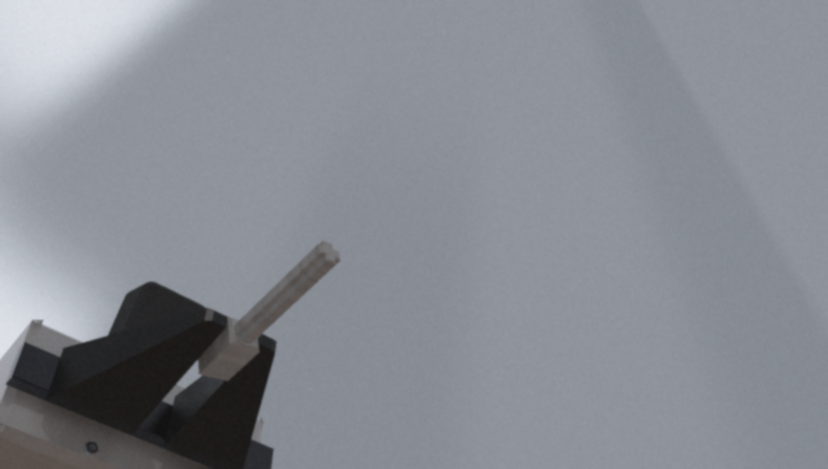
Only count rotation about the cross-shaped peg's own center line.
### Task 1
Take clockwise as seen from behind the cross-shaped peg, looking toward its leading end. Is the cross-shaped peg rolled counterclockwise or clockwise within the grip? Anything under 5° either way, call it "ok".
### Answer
clockwise

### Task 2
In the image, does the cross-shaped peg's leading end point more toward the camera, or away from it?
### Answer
toward

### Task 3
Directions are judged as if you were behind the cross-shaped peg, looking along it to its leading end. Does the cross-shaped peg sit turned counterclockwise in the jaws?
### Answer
no
